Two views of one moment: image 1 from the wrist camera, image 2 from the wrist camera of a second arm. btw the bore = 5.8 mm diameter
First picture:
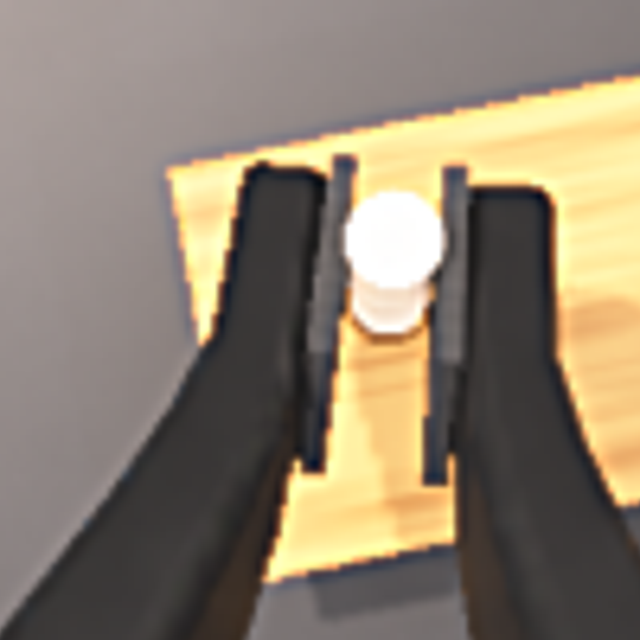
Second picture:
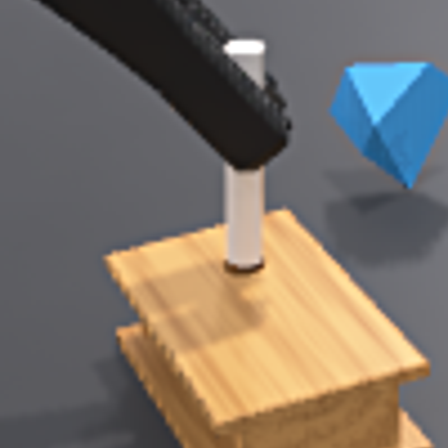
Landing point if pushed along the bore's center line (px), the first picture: (388, 296)
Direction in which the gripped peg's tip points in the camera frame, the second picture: [0.03, 0.84, 0.55]
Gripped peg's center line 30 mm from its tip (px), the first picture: (393, 243)
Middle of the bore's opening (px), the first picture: (387, 298)
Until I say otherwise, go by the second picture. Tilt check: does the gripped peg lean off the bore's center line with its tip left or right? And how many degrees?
Left, 5 degrees
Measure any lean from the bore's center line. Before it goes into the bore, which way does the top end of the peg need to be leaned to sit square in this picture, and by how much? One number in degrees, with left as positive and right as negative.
5°
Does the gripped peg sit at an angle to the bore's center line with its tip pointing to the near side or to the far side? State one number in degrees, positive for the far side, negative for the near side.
0
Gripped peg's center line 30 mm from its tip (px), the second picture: (244, 60)
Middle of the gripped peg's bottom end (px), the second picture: (244, 257)
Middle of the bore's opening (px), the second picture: (244, 264)
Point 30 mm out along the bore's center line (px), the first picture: (388, 293)
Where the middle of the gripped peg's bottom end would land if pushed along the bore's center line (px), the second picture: (245, 264)
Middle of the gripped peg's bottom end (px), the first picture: (388, 296)
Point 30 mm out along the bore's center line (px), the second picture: (224, 69)
